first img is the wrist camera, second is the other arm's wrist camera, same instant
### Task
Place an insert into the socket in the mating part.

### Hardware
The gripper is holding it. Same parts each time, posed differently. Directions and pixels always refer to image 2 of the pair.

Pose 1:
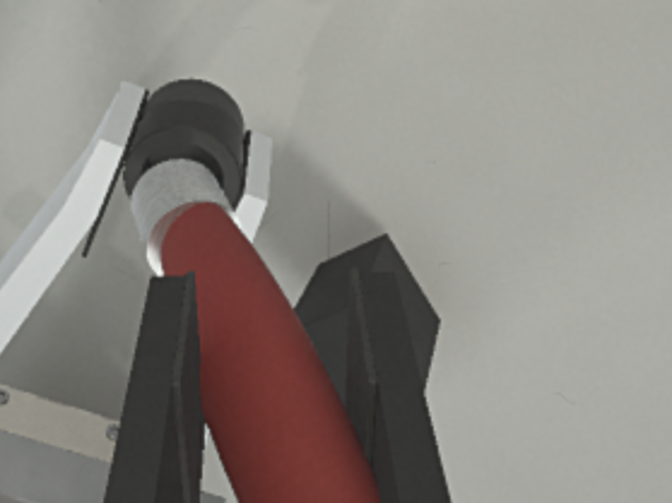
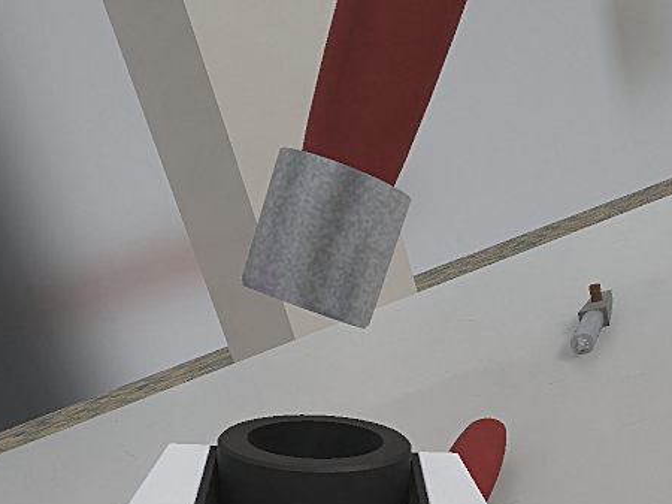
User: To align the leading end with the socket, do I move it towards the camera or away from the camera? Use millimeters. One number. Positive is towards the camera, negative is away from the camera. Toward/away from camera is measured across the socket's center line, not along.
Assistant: 3.9
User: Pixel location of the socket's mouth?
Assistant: [315, 438]
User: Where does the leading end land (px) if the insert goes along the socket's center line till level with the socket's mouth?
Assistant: [302, 428]

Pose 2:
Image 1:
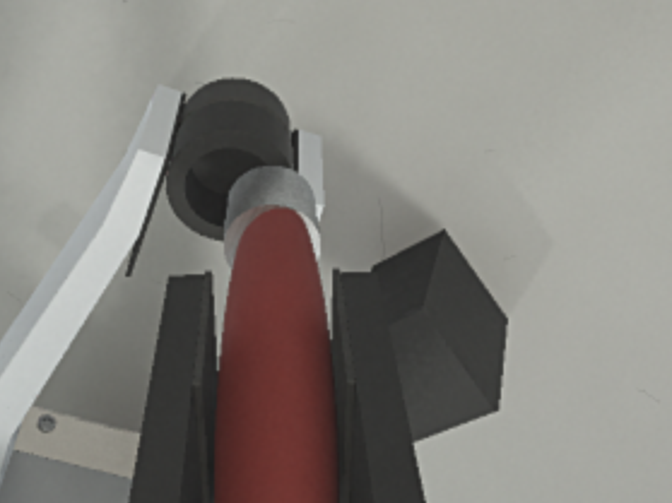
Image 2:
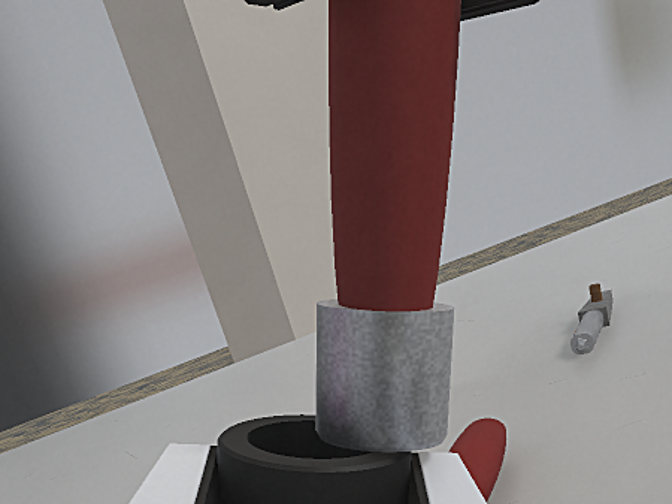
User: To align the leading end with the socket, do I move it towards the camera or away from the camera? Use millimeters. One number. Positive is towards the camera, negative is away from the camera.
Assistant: 0.2
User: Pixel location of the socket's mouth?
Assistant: [315, 438]
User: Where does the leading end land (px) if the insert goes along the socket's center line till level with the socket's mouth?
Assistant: [381, 440]

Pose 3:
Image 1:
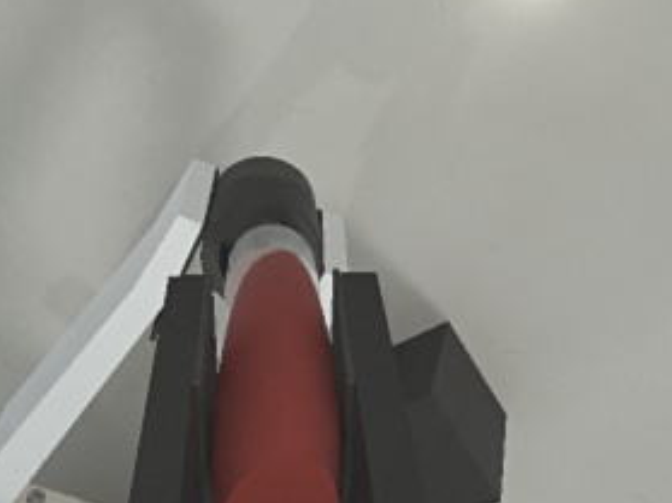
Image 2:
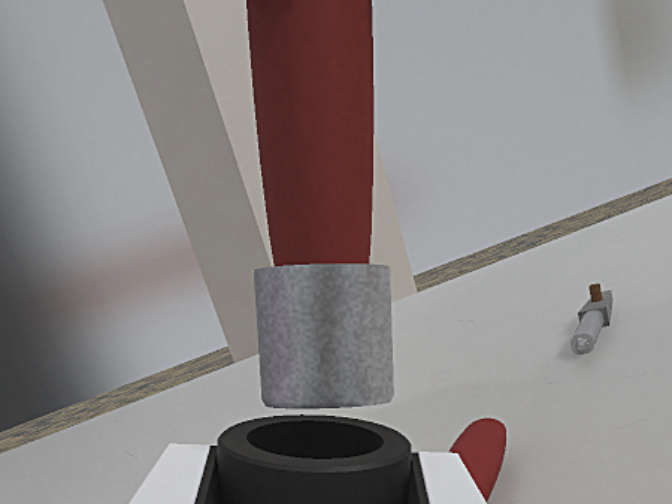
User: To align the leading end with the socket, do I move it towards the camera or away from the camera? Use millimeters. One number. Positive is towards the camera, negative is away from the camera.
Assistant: 1.2
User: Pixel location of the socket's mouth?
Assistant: [315, 438]
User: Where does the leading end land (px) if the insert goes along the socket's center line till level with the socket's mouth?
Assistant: [327, 435]

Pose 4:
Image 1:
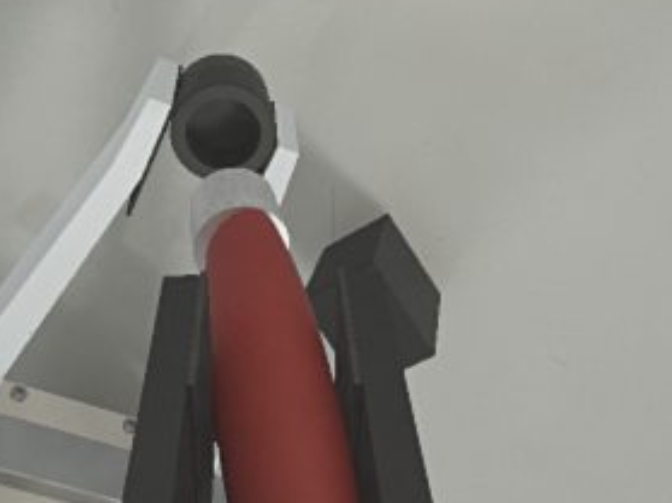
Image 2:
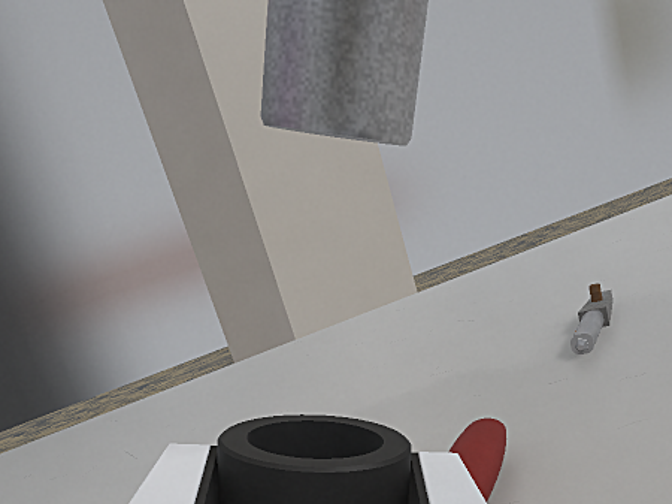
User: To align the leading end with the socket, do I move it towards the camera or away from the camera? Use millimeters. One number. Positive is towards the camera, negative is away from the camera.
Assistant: -1.0
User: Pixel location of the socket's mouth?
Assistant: [315, 438]
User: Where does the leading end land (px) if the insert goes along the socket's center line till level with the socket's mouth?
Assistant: [327, 441]
